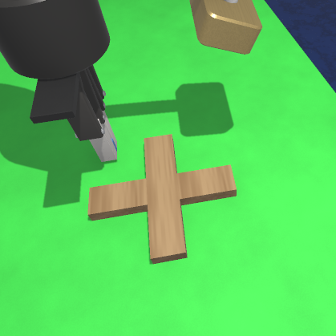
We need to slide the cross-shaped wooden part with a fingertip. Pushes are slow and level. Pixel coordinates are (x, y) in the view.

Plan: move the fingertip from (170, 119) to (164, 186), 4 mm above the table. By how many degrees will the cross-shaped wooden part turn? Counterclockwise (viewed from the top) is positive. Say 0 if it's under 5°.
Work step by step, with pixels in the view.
In the view, it goes mostly down.
The center of mass is at (163, 191).
The push's line passes through the center of mass.
Pushing down, through the center of mass, slides it with almost no turn.
Answer: 0
